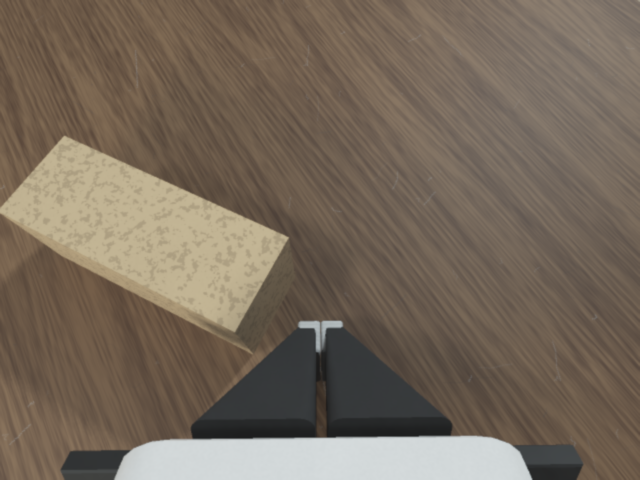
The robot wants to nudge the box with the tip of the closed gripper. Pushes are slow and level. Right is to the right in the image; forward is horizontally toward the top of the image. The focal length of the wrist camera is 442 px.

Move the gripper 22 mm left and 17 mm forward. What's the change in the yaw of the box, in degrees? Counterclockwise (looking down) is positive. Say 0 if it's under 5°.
0

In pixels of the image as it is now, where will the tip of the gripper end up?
[261, 290]
